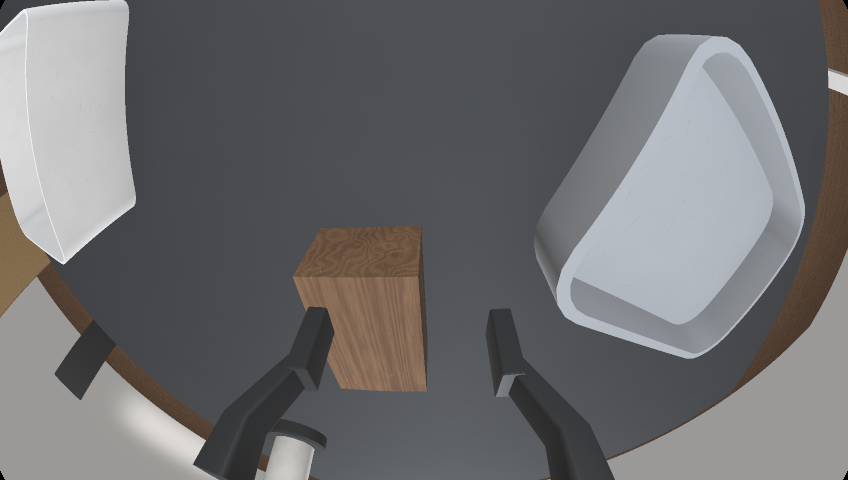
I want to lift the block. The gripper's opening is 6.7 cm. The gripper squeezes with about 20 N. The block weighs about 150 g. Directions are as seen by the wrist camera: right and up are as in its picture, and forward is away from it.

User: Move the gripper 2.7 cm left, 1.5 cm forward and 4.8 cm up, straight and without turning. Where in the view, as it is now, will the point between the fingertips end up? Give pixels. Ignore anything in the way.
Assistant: (351, 212)

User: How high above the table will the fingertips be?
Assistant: 2.0 cm

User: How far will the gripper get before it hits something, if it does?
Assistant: About 2.1 cm
